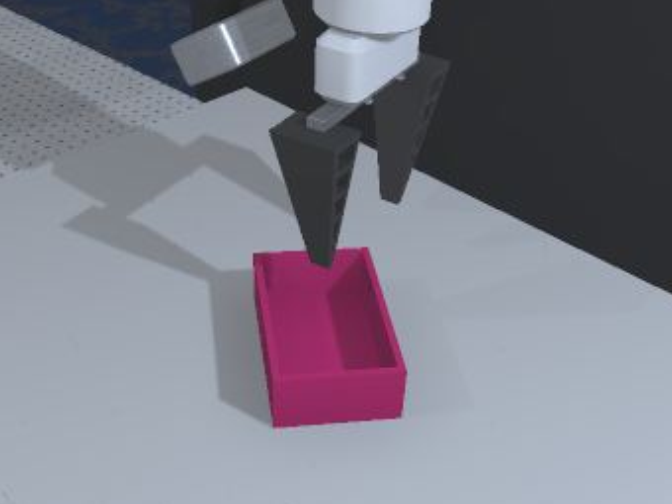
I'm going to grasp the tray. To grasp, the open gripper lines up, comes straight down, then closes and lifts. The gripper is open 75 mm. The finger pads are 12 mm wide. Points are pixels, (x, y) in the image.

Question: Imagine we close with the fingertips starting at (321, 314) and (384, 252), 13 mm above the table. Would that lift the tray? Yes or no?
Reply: Yes
